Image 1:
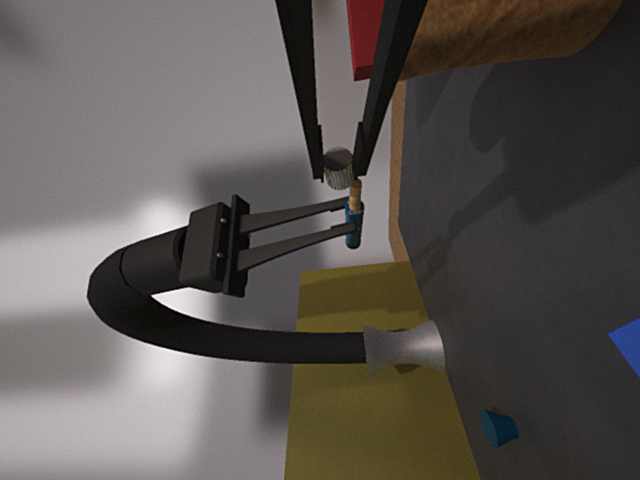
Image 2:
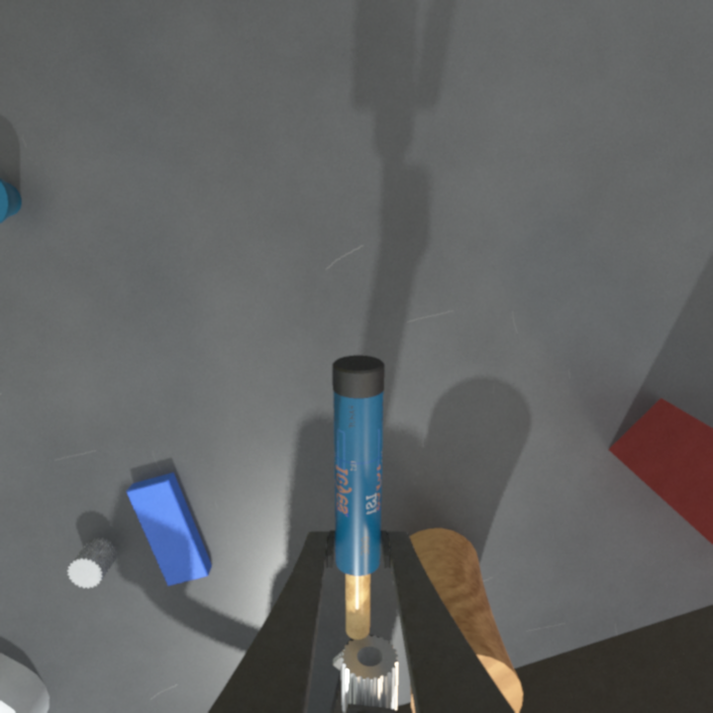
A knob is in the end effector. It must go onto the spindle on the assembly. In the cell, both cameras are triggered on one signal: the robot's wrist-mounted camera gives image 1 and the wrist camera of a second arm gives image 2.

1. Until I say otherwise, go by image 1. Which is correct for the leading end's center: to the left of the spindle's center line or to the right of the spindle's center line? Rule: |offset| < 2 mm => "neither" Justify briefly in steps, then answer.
Leading end at (340, 178), spindle at (355, 183)
Gap along the axis ≈ 1.3 mm
Pushed straight on, it lands at (340, 179)
Its miss has a component of 15.0 px left
Scale that way ≈ 1.51 px/mm
Offset = 15.0 / 1.51 = 9.9 mm
Answer: left
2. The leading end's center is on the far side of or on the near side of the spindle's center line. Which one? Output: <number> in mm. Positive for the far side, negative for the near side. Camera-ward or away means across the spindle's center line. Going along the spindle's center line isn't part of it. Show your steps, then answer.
Image 1: leading end at (340, 178), spindle at (355, 183)
Image 2: leading end at (369, 656), spindle at (357, 629)
Let g be the gap along the axis, d the offset away from image 1's camera, and s the offset to the right in image 1
s ≈ -9.9 mm
In image 1 it looks 2.7 mm out along the axis: 0.6 g + 0.8 d + 0.04 s = 2.7
In image 2 it looks 7.8 mm out along the axis: 0.69 g - 0.08 d - 0.72 s = 7.8
Solving: g = 1.3 mm, d = 2.9 mm
Answer: 2.9
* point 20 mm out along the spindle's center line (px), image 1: (356, 162)
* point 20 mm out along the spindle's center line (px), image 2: (357, 673)
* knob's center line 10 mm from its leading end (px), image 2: (369, 681)
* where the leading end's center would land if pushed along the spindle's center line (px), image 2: (369, 653)
